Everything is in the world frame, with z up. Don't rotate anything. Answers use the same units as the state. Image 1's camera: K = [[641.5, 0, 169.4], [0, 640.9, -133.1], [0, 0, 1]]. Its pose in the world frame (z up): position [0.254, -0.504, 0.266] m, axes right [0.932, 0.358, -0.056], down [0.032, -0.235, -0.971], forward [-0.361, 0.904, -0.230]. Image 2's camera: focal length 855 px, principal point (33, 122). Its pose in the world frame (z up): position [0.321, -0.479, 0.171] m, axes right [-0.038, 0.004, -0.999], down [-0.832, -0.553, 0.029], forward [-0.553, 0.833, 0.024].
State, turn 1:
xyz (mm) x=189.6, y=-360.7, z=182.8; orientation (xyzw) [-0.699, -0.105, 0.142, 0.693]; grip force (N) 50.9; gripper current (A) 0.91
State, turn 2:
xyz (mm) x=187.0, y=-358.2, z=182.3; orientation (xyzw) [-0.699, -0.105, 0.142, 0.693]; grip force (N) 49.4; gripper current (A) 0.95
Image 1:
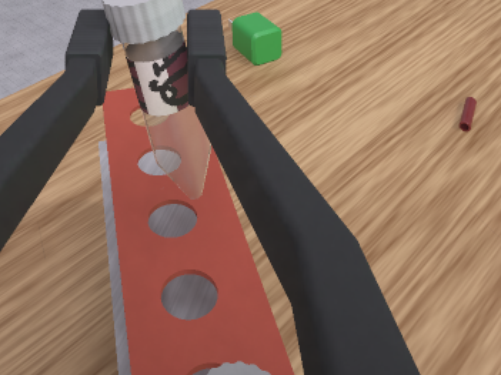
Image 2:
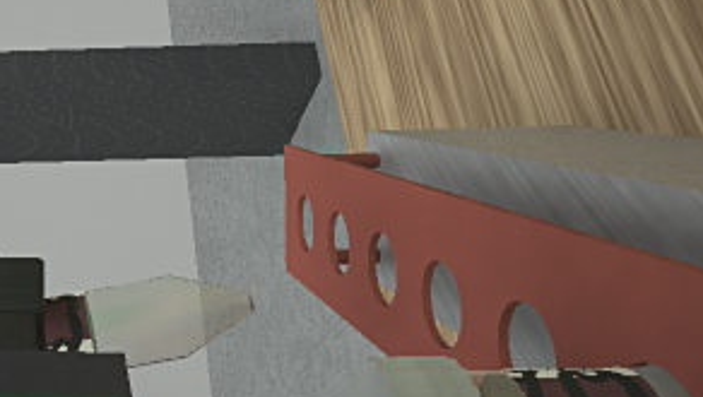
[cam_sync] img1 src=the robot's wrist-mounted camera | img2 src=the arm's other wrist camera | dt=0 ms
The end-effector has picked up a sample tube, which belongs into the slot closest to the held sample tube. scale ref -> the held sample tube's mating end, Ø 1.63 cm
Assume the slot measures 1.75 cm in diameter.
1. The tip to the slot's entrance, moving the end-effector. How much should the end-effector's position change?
x=-4.8, y=2.8, z=-38.8

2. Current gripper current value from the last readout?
0.95 A
